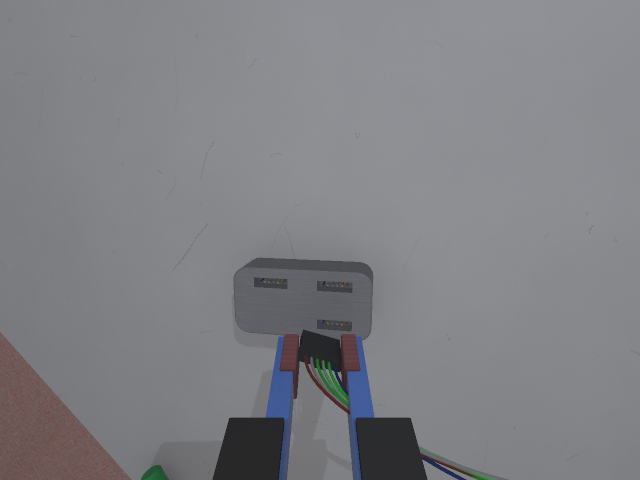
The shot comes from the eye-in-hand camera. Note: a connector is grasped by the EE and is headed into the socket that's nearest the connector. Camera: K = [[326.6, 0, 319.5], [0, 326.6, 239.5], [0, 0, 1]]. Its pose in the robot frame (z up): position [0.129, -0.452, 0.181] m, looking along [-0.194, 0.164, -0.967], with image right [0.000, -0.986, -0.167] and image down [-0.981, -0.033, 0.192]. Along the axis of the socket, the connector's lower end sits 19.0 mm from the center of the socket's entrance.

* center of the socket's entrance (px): (334, 325)
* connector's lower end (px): (320, 339)
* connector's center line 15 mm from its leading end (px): (320, 356)
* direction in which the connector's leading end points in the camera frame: [0.00, -0.20, 0.98]
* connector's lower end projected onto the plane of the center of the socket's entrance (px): (326, 321)

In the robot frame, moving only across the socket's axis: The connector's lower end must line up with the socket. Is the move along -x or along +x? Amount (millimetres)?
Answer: -x, 1.8 mm

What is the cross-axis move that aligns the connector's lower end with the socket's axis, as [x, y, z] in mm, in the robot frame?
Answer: [-1.8, -4.4, 0.0]

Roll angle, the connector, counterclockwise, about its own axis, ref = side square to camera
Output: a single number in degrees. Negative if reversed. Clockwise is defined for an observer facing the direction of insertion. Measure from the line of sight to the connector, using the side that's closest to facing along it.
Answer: -17.3

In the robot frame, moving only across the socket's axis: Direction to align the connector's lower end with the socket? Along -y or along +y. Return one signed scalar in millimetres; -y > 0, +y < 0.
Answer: 4.4

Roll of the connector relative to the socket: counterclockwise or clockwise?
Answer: clockwise

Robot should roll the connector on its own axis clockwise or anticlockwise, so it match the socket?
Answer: anticlockwise

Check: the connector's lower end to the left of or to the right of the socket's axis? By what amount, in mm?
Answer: left, 4.7 mm

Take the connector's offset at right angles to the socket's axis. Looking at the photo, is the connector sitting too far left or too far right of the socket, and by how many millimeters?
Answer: Too far left, 4.7 mm

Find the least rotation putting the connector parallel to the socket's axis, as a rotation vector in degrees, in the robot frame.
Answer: [-10, 0, 0]

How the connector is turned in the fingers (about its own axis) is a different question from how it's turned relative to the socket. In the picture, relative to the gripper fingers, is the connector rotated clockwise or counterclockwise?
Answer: It's rotated clockwise.

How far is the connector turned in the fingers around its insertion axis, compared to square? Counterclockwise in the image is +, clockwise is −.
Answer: -17.3°

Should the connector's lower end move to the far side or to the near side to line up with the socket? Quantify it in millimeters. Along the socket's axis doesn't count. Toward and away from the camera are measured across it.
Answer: far side, 0.6 mm
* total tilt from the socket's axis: 9.6°
